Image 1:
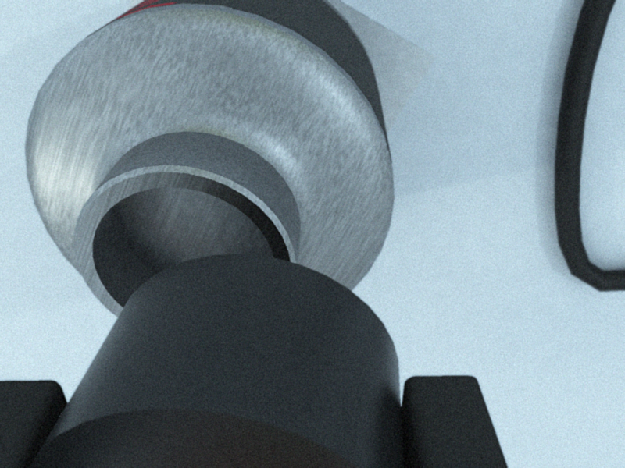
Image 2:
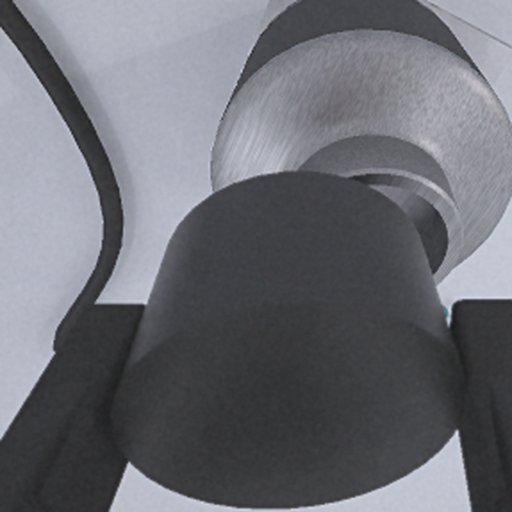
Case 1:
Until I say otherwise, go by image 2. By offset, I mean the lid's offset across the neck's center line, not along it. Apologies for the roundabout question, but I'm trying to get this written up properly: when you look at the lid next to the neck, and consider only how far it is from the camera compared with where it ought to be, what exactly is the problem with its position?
It's too close to the camera

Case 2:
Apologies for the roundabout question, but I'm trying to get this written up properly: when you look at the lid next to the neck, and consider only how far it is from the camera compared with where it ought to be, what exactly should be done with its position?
Move it farther from the camera

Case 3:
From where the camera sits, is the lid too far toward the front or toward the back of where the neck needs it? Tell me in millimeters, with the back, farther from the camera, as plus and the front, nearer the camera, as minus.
-5.9 mm

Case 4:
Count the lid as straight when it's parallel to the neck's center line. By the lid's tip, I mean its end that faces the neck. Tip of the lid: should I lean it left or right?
Right.

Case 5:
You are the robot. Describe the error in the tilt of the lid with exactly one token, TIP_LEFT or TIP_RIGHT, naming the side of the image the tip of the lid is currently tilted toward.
TIP_LEFT

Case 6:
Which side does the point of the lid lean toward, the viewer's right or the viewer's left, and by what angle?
The viewer's left, 3.1°

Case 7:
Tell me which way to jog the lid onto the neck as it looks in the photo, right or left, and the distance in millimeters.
Right, 11.6 millimeters
